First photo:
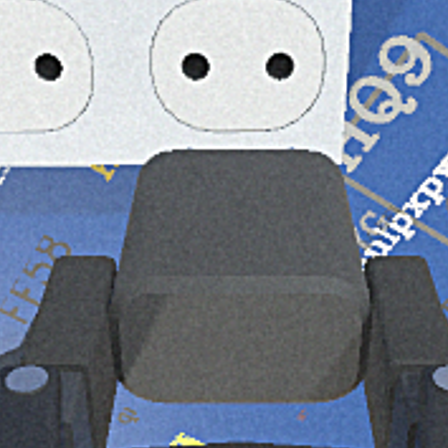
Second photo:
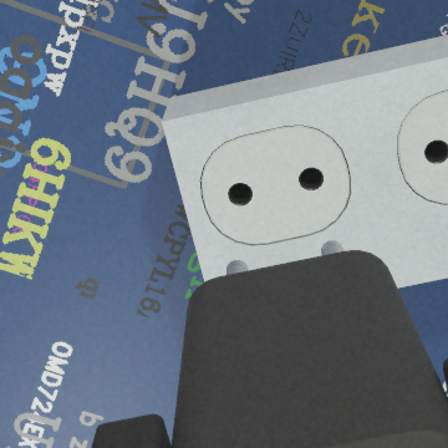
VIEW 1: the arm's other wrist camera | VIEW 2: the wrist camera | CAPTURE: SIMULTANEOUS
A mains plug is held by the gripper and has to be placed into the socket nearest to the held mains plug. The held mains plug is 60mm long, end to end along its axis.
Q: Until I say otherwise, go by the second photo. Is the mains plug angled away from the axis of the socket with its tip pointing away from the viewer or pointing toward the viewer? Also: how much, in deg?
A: 0.0°

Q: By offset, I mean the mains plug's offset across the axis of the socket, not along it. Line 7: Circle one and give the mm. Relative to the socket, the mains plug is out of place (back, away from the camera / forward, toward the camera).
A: Forward, toward the camera, 2.6 mm

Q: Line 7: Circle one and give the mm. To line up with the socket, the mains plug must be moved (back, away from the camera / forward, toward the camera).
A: Back, away from the camera, 2.6 mm

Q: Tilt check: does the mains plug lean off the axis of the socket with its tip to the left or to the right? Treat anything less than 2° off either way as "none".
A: none
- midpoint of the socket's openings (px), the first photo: x=237, y=66
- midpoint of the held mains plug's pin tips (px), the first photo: x=240, y=156
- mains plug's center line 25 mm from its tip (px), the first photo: x=240, y=221
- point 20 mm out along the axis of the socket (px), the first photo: x=237, y=99
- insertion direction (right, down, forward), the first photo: [0.00, -0.55, 0.83]
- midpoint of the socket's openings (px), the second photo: x=275, y=186
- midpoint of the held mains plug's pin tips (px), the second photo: x=284, y=259
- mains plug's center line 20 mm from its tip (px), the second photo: x=293, y=319
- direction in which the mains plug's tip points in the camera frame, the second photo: [0.01, -0.23, 0.97]
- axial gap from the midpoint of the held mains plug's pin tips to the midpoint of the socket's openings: 42.3 mm
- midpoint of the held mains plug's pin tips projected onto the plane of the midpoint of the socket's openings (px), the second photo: x=271, y=177
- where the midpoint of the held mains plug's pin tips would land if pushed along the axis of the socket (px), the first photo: x=240, y=78
